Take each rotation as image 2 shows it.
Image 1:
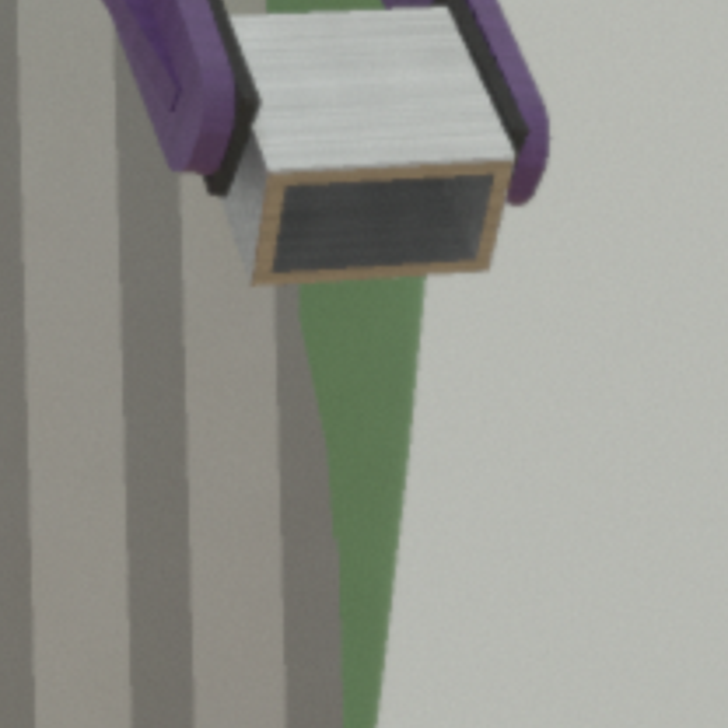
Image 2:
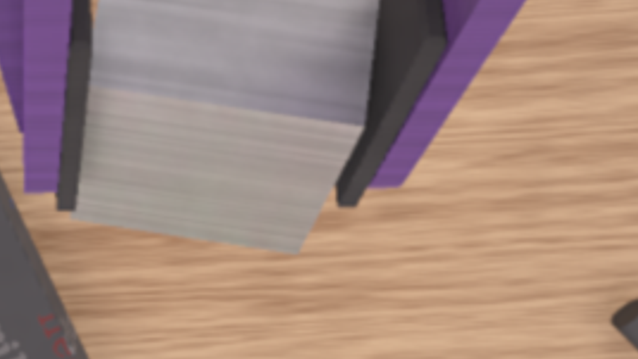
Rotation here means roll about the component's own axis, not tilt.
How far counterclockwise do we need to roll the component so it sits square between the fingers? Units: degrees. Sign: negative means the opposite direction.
11
